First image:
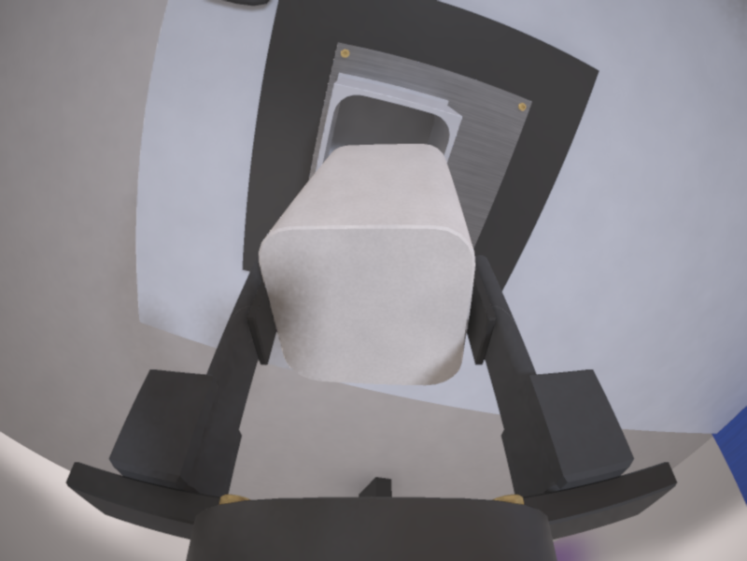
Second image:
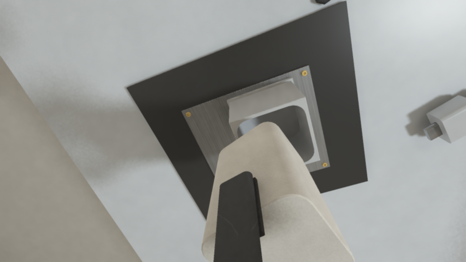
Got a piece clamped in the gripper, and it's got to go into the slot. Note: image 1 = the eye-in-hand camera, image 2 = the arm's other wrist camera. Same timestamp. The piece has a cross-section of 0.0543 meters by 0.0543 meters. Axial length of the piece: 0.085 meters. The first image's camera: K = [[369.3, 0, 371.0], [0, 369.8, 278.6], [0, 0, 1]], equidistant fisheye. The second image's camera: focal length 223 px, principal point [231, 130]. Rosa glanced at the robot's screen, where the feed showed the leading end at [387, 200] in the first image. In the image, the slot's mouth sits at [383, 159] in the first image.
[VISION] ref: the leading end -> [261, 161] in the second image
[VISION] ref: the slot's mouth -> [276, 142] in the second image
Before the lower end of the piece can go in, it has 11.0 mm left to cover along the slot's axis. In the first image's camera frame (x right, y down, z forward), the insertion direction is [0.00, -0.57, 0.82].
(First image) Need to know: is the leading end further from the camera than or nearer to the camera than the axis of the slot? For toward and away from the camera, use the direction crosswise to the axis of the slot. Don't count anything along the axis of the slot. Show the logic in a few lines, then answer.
The first image: leading end at [387, 200], slot at [383, 159]
The second image: leading end at [261, 161], slot at [276, 142]
Let g be the gap along the axis, d the offset away from the first image's camera, and s the offset to the right in the first image
s ≈ -0.2 mm
In the first image it looks 19.6 mm out along the axis: 0.28 g + 0.96 d = 19.6
In the second image it looks 10.5 mm out along the axis: 0.53 g + 0.28 d + 0.8 s = 10.5
Solving: g = 11.0 mm, d = 17.2 mm
So: further
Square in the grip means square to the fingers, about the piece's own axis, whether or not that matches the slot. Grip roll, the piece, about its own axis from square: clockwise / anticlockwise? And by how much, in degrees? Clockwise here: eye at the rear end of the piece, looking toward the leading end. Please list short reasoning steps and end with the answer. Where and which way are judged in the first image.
Across its leading end, its midline runs from [331, 201] to [444, 201]
Square in the fingers, that would run from [331, 199] to [444, 204]
So it's rolled about 3° anticlockwise
So: 3 degrees anticlockwise
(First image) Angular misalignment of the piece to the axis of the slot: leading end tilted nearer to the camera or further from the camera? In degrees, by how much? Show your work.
If it were straight, the piece would be seen about 23° from end-on
It's seen about 22° from end-on
Its rear end leans 23 - 22 = 1° nearer to the camera, so its leading end points further from the camera
So: 1 degree further
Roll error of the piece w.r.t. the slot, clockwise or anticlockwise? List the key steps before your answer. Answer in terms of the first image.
Across its leading end, its midline runs from [331, 201] to [444, 201]
Matched to the slot, that would run from [332, 186] to [441, 216]
So it's rolled about 17° anticlockwise
So: anticlockwise
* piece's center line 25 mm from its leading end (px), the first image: [383, 223]
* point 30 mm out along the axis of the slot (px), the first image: [385, 180]
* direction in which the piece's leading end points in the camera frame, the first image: [0.10, -0.55, 0.83]
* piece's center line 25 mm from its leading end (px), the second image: [264, 179]
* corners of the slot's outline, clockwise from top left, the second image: [233, 124], [302, 101], [316, 159], [254, 177]
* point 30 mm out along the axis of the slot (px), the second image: [284, 164]
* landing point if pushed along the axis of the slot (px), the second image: [259, 154]
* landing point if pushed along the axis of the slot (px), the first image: [386, 192]
